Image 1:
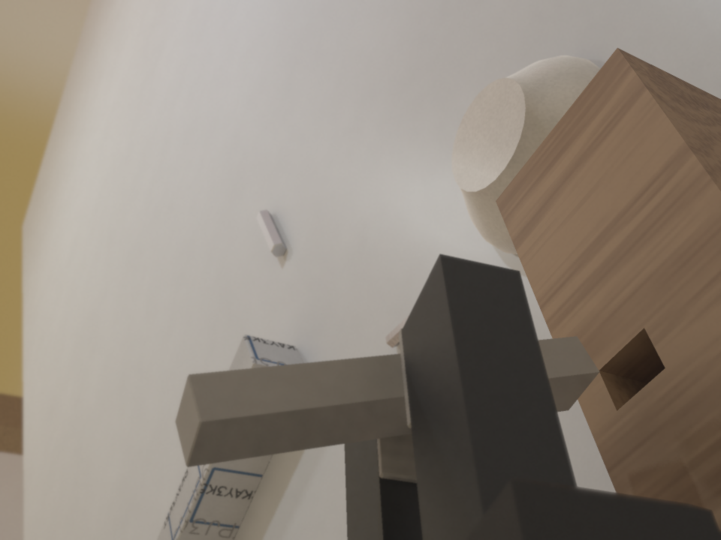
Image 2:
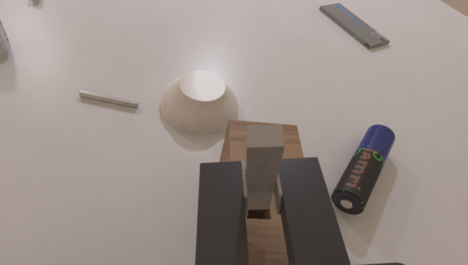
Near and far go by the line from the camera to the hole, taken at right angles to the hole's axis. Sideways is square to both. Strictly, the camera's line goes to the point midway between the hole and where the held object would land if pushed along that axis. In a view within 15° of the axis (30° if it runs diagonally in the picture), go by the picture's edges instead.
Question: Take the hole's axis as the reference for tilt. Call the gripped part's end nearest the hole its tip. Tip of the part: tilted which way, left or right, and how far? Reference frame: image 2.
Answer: 5° to the right

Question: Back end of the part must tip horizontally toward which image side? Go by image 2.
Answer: Right

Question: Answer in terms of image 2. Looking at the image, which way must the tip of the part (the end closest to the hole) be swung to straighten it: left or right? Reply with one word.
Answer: left

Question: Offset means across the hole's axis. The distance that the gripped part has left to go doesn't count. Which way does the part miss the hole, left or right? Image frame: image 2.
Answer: left

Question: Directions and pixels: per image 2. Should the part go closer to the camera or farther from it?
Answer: Farther

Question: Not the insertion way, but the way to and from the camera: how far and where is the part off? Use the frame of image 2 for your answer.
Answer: 2 mm too close to the camera

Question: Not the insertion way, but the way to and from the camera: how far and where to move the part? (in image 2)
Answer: 2 mm farther from the camera

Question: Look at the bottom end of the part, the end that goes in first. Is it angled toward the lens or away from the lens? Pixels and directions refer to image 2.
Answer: away
